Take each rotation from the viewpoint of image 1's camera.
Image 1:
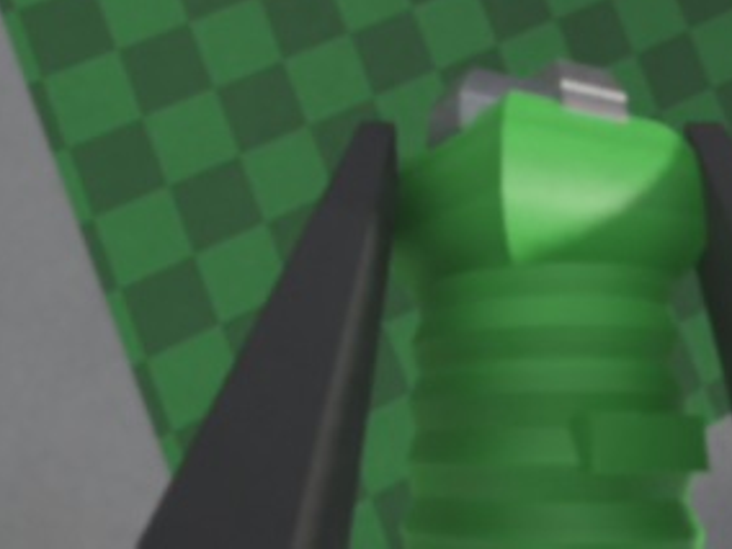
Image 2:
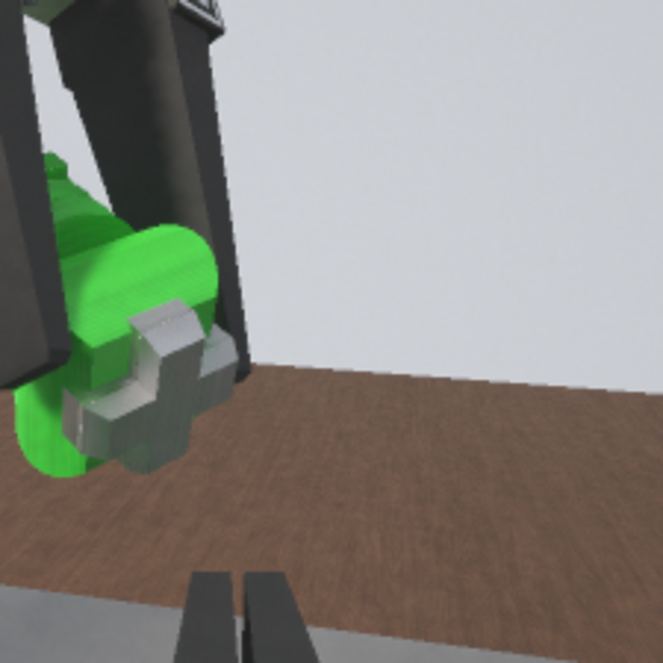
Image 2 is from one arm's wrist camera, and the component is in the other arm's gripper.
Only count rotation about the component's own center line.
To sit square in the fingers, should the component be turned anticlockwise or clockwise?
Anticlockwise
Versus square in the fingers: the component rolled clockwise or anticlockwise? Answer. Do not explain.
Clockwise
